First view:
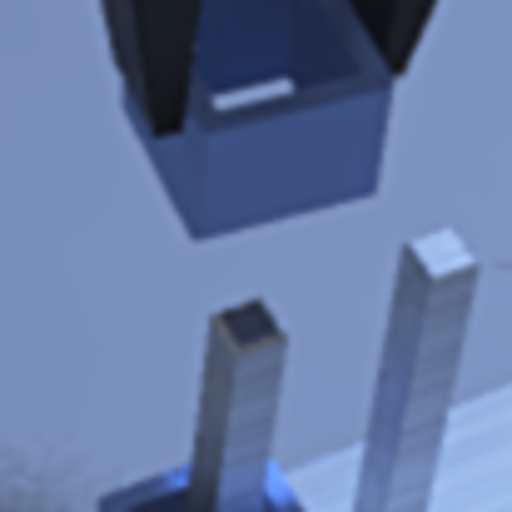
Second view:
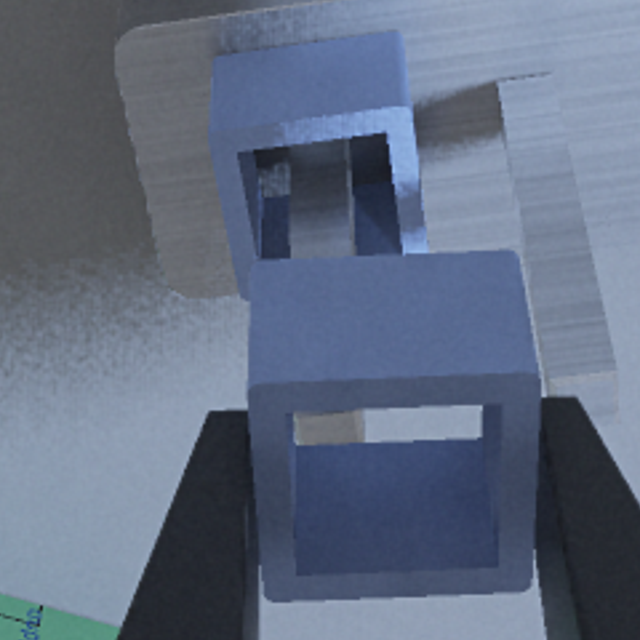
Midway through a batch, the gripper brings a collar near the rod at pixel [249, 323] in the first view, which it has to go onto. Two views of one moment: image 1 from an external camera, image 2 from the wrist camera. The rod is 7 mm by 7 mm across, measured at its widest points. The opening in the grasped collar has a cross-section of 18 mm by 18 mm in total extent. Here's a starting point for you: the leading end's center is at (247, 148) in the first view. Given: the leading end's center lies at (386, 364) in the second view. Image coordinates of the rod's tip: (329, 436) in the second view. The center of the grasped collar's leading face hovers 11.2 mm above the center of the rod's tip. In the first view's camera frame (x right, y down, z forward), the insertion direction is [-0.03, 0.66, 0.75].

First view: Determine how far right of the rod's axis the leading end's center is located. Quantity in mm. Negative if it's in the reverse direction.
-3.0
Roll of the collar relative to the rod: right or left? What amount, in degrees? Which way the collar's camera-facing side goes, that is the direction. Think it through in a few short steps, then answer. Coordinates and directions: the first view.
Across its leading end, its midline runs from (154, 172) to (339, 124)
Matched to the rod, that would run from (158, 179) to (335, 117)
So it's rolled about 6° left
Answer: Left, 6 deg
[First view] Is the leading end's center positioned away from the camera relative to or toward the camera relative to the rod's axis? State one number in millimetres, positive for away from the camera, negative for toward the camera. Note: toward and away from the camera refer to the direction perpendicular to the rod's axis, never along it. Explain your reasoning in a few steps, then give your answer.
The first view: leading end at (247, 148), rod at (249, 323)
The second view: leading end at (386, 364), rod at (329, 436)
Let g be the gap along the axis, d the offset away from the first view's camera, and s the offset to the right in the first view
s ≈ -3.0 mm
In the first view it looks 20.9 mm out along the axis: 0.62 g + 0.78 d = 20.9
In the second view it looks -6.5 mm out along the axis: 0.62 g - 0.7 d + 0.37 s = -6.5
Solving: g = 11.4 mm, d = 17.8 mm
Answer: 17.8
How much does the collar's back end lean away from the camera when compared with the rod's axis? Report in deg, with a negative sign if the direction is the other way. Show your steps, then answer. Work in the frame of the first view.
If it were straight, the collar would be seen about 41° from end-on
It's seen about 42° from end-on
Its back end leans 42 - 41 = 1° away from the camera, so its leading end points toward the camera
Answer: 1
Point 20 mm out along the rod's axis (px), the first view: (264, 216)
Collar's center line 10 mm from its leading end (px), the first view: (254, 91)
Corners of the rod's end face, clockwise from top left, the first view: (217, 313), (259, 298), (282, 332), (239, 348)
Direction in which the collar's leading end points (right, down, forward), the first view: [-0.02, 0.68, 0.74]
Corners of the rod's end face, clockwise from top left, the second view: (297, 418), (353, 411), (360, 454), (306, 461)
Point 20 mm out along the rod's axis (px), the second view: (333, 564)
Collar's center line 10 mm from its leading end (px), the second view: (391, 428)
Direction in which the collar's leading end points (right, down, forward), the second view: [-0.01, -0.66, 0.75]
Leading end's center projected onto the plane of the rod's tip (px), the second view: (382, 297)
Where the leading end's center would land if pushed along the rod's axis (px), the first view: (240, 207)
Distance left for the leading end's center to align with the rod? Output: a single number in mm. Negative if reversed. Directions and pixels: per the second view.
6.0
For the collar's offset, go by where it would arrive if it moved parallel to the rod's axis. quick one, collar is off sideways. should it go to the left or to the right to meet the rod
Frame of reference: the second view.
to the left
